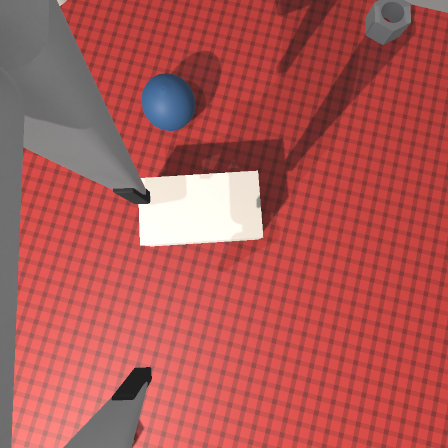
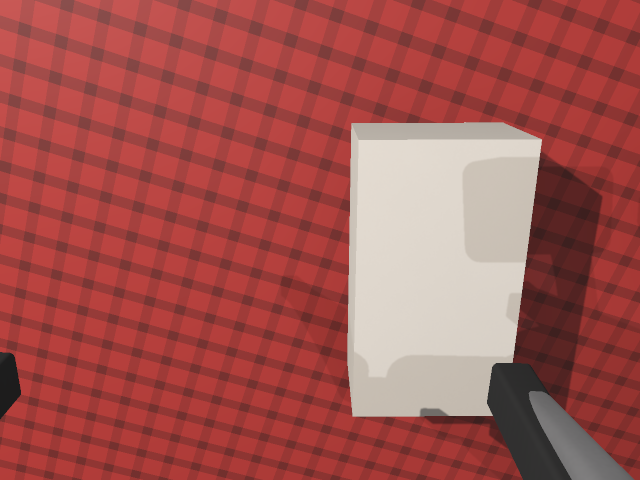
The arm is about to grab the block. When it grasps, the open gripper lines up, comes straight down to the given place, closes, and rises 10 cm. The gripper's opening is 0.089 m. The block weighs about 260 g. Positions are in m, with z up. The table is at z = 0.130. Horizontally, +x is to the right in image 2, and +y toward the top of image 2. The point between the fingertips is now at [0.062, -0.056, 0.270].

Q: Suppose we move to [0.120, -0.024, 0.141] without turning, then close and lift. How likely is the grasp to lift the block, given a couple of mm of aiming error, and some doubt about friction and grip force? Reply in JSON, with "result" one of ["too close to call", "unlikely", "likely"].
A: {"result": "too close to call"}
